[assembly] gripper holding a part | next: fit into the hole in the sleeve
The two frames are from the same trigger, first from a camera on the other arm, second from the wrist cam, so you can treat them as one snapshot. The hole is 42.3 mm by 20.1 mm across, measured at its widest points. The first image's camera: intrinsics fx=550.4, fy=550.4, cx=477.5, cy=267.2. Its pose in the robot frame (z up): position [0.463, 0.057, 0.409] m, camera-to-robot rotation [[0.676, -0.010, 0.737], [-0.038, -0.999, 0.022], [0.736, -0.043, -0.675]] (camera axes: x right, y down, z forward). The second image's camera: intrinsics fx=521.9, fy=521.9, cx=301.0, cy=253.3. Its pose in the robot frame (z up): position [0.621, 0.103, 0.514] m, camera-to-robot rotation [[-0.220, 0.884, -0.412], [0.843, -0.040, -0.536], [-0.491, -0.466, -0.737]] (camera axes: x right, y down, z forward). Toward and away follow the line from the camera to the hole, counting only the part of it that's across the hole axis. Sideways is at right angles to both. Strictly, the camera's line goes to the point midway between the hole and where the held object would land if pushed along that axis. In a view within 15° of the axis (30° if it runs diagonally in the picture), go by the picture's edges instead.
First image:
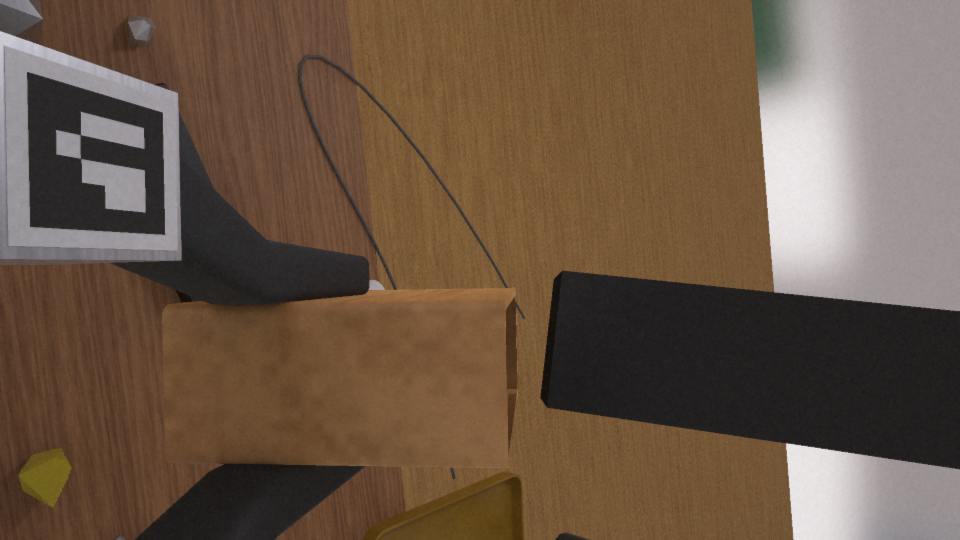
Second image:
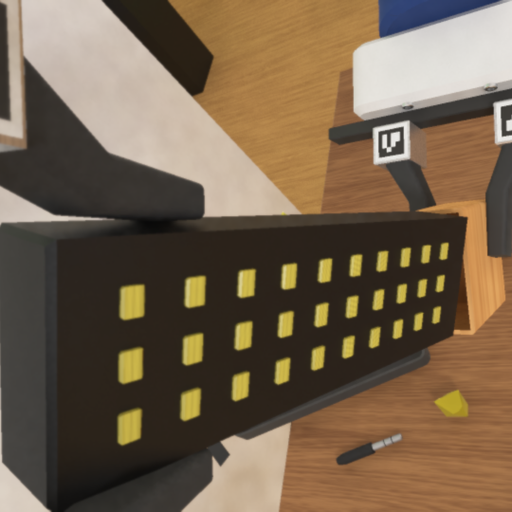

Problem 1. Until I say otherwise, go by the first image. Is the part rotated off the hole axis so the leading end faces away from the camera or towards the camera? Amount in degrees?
away, 4°

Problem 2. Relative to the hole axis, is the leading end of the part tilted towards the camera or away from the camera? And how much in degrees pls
away, 4°

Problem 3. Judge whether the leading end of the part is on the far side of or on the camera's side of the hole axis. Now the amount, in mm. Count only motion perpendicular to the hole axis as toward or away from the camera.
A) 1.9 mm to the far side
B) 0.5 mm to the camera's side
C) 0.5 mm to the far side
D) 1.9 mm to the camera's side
D

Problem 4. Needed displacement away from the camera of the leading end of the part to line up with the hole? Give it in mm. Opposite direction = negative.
1.9

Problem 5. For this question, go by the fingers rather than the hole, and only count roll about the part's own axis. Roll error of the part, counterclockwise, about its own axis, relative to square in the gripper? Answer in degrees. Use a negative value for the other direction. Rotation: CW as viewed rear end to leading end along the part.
-10

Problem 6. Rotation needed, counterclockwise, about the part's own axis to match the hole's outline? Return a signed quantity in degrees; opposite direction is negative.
11

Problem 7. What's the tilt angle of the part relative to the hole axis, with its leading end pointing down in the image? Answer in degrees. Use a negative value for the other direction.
-8

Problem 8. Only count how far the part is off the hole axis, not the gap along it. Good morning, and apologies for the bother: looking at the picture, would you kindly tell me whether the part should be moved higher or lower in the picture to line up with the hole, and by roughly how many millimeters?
Lower, by 2.0 mm

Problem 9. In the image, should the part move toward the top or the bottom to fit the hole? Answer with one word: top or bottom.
bottom

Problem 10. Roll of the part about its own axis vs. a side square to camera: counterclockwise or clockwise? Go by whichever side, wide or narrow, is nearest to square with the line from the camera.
clockwise
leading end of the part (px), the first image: [551, 346]
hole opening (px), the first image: [512, 358]
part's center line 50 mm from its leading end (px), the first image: [875, 387]
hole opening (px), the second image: [436, 273]
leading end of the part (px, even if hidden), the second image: [436, 272]
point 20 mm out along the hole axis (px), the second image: [417, 284]
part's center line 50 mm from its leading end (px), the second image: [354, 290]
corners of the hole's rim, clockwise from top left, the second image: [404, 217], [458, 212], [470, 330], [416, 329]
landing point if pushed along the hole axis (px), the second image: [442, 268]
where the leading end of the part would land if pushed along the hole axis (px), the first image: [512, 346]
